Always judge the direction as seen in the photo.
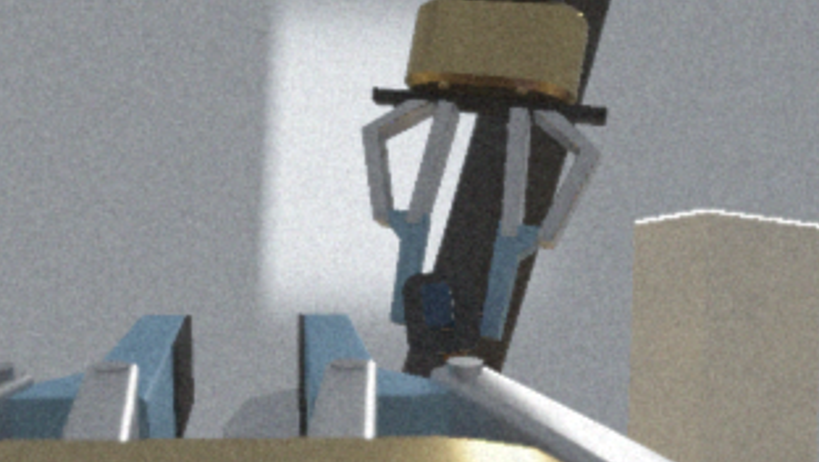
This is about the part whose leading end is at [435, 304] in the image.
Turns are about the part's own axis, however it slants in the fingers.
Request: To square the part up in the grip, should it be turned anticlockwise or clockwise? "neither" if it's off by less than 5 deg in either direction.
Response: clockwise
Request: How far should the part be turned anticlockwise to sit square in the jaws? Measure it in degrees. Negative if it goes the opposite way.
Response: -17
